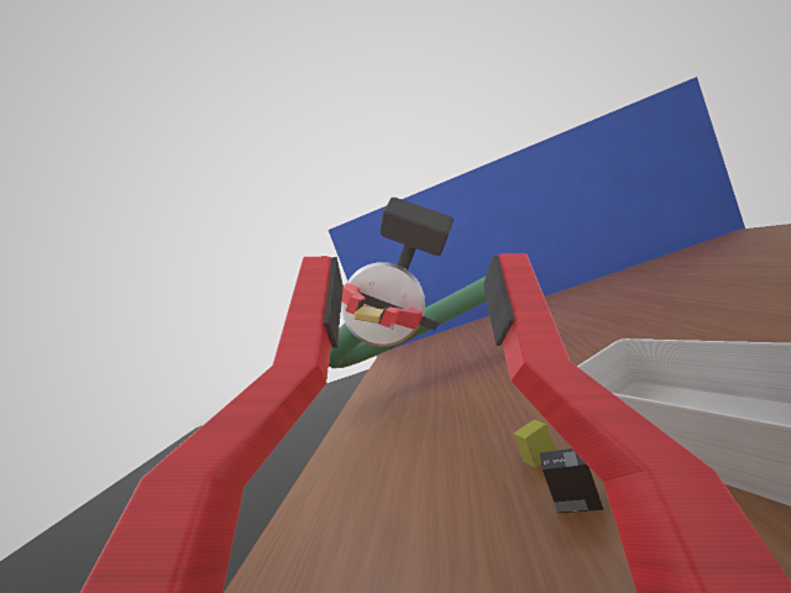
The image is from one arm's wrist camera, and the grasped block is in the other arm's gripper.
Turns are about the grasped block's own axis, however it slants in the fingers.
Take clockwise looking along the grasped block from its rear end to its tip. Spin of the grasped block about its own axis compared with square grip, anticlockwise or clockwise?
clockwise
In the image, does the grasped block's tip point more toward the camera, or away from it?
toward
